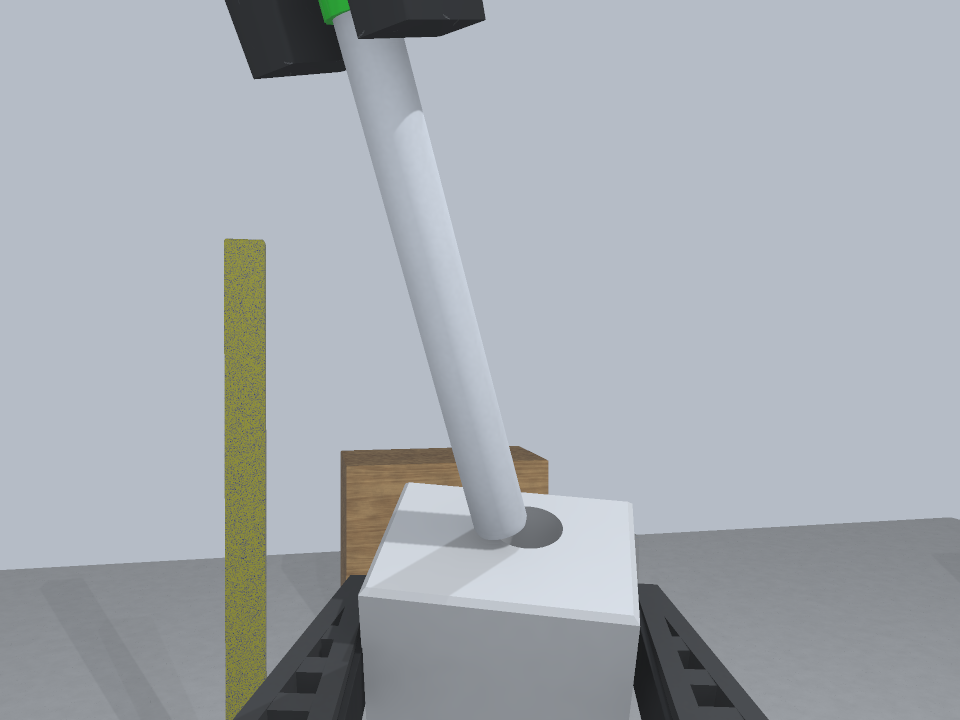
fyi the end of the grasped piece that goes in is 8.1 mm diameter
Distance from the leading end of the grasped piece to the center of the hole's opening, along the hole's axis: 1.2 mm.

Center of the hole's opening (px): (527, 526)
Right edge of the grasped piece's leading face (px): (525, 522)
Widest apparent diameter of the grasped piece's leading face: 48 px
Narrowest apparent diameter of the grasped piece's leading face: 23 px
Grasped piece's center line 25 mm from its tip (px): (460, 371)
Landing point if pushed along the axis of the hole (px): (501, 533)

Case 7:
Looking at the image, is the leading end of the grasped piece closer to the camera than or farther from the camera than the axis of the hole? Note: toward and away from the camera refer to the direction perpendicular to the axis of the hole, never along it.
Closer

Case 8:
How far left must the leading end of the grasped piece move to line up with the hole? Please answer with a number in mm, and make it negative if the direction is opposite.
-4

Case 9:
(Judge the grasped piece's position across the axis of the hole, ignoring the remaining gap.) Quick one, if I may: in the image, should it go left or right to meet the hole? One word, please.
right
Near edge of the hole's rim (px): (527, 548)
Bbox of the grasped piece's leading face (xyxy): [478, 514, 525, 540]
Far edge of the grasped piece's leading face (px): (503, 515)

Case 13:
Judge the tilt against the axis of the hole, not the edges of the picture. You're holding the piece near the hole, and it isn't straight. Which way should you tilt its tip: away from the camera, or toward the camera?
away

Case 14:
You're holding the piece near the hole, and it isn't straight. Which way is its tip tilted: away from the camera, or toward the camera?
toward
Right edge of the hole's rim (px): (562, 528)
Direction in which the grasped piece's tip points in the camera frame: [0.24, 0.93, 0.26]
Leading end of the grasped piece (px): (501, 526)

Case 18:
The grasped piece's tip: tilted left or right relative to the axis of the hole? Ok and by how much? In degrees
15° right

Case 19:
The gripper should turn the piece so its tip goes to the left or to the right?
So the tip goes to the left.
